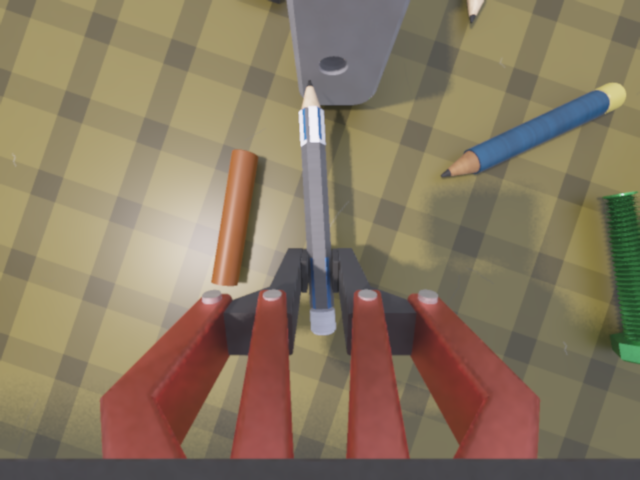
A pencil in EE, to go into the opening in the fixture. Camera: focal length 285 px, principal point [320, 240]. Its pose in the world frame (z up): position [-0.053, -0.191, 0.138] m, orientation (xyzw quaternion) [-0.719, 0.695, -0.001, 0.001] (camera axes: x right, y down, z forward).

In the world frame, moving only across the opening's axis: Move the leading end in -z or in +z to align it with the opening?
+z
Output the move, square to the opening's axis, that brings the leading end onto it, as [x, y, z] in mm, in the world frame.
[0.3, -8.7, 6.7]
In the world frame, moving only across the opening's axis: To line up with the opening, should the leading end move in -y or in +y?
-y
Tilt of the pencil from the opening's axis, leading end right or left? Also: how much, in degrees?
Left, 3°
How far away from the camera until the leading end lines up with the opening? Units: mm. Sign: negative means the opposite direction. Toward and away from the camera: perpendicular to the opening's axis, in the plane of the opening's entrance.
-6.7
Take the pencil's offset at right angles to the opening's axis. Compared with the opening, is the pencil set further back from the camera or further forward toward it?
Further back
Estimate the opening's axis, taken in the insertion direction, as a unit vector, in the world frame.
[1.00, 0.03, 0.00]
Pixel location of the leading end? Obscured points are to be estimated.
[309, 80]
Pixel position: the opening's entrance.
[333, 66]
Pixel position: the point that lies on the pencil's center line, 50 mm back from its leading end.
[316, 210]
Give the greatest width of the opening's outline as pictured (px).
27 px
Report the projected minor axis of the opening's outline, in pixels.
16 px
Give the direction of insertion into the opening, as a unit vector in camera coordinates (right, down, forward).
[0.00, -1.00, 0.00]
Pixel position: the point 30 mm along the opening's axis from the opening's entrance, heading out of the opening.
[333, 149]
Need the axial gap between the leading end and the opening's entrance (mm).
1.4 mm
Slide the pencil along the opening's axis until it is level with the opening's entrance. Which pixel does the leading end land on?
[309, 76]
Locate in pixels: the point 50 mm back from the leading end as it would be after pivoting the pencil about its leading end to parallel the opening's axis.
[309, 210]
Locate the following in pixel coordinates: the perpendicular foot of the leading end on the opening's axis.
[333, 69]
